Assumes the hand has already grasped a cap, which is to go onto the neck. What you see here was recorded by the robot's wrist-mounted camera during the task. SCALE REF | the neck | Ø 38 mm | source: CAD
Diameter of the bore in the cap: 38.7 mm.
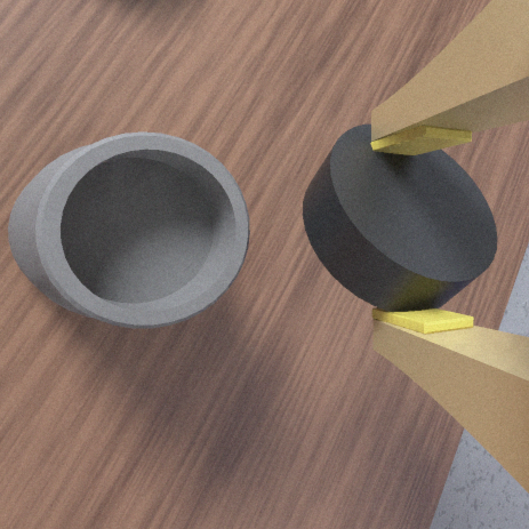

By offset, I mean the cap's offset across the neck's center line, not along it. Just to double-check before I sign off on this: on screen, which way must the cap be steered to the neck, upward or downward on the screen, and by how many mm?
Upward, 0.8 mm
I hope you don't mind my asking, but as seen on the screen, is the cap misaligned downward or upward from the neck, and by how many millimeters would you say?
Downward, 0.8 mm
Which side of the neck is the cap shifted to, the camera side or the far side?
The far side, 44.8 mm.
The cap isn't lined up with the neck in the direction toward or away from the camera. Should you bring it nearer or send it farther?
Nearer
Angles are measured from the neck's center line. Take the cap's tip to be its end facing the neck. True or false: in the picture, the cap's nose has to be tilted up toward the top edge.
True
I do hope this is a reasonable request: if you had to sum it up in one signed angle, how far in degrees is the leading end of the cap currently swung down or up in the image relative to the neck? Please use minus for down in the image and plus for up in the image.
-34°
